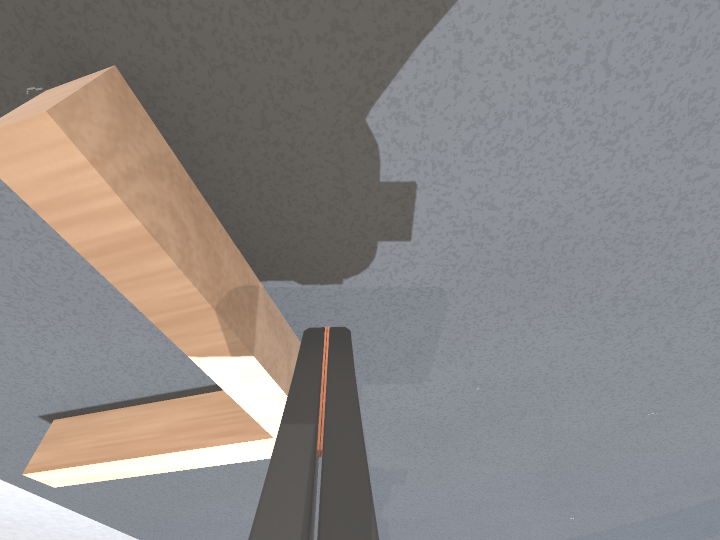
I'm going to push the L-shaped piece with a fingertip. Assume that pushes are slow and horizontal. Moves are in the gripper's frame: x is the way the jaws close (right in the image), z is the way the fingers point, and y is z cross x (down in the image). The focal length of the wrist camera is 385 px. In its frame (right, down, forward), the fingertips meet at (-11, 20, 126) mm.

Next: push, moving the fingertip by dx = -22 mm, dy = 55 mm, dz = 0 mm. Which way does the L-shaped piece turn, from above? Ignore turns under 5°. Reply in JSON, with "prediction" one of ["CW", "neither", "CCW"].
{"prediction": "CW"}

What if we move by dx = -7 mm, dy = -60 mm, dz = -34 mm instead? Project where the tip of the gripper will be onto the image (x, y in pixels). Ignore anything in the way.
(247, 267)

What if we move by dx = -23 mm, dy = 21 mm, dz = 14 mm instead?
(274, 335)
